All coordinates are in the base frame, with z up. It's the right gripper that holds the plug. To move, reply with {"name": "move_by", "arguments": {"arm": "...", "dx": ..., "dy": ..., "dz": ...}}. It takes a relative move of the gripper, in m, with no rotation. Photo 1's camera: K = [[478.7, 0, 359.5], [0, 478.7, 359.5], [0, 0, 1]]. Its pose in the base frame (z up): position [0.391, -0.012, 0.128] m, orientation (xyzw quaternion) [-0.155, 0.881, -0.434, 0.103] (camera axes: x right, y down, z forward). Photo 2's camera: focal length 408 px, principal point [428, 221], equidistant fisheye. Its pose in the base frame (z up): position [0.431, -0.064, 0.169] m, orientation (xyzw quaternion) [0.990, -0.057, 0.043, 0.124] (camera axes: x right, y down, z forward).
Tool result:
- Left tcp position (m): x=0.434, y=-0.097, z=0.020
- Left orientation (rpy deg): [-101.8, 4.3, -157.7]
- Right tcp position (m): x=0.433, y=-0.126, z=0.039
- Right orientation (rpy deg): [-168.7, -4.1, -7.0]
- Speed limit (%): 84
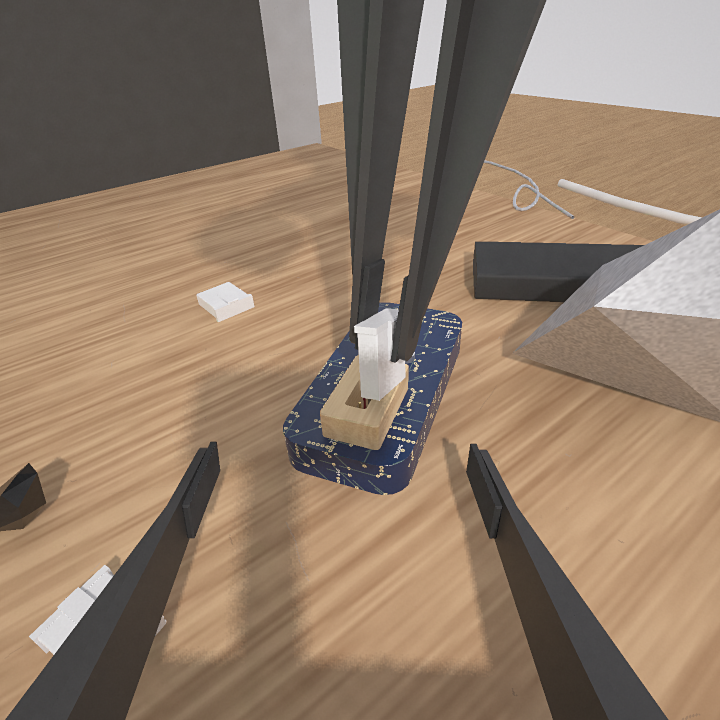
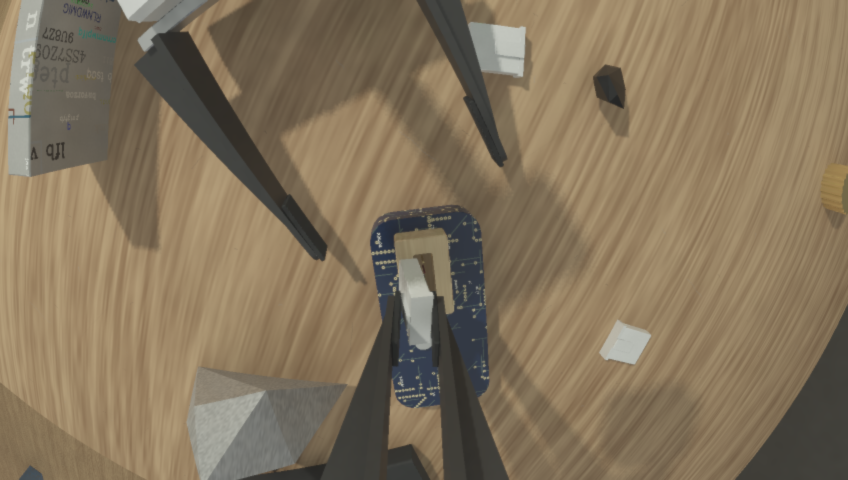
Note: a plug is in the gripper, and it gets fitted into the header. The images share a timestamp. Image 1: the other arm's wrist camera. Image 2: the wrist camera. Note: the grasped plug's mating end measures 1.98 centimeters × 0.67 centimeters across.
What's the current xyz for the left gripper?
x=0.434, y=-0.097, z=0.020
